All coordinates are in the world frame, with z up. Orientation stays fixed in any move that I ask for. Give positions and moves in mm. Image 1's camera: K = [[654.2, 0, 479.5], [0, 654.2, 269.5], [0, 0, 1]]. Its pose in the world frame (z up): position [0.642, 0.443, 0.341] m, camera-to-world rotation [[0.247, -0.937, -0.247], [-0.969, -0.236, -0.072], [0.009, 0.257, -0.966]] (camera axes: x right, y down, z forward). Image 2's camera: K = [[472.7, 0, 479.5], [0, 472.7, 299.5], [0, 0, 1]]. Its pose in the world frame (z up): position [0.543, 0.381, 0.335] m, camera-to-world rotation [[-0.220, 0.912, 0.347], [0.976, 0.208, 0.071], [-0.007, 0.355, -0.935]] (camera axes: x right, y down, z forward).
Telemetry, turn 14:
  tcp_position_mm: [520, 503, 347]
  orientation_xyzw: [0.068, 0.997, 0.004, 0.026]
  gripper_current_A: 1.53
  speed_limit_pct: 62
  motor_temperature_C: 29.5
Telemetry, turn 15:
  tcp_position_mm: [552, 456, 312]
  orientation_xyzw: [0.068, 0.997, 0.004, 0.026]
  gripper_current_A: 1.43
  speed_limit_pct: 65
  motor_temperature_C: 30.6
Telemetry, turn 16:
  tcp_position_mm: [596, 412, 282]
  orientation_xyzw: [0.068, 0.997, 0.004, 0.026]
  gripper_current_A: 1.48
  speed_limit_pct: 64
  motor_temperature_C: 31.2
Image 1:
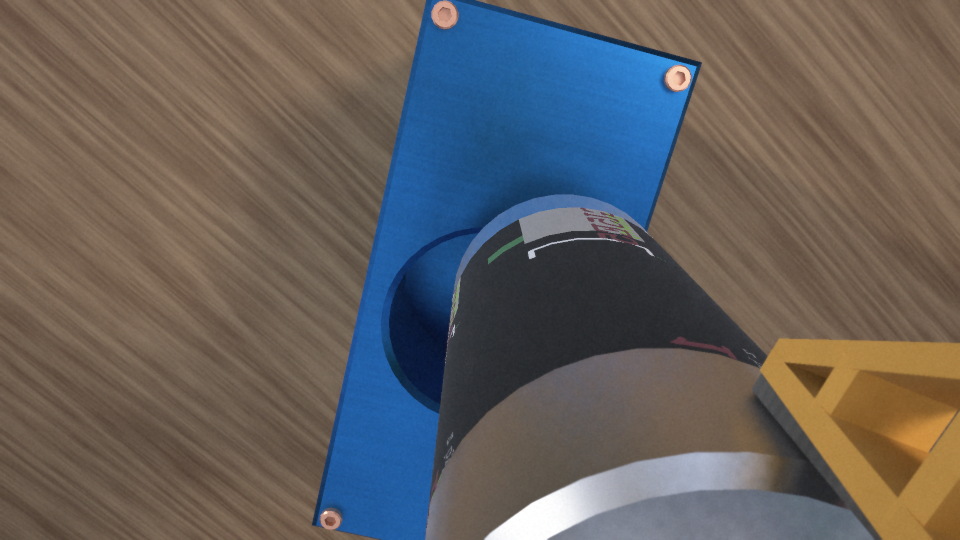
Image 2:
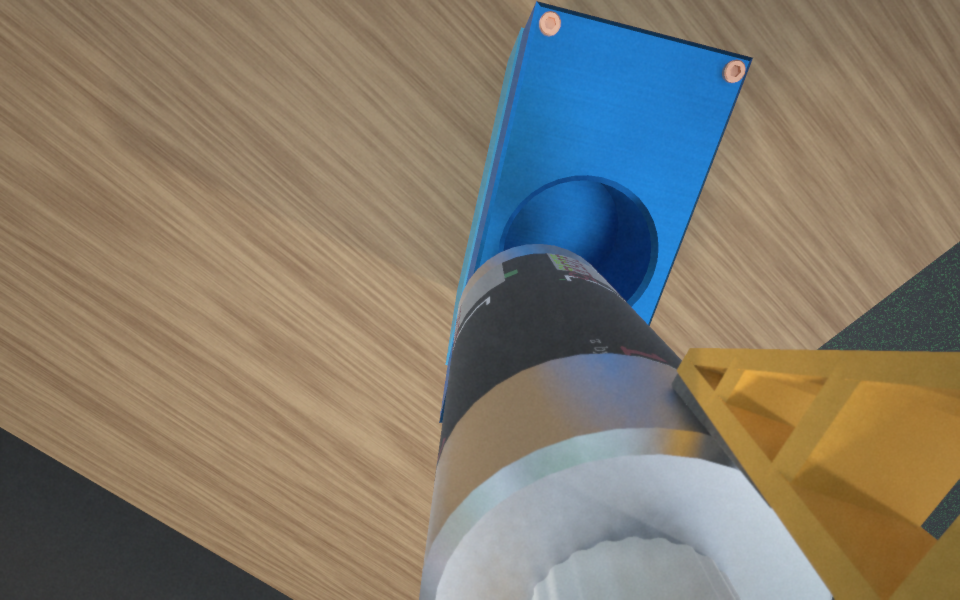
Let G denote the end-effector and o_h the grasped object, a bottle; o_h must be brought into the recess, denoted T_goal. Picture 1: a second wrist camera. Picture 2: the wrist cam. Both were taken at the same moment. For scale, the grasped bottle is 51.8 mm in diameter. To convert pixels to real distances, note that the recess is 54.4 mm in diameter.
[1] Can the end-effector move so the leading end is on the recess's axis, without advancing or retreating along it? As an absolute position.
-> [577, 425, 282]
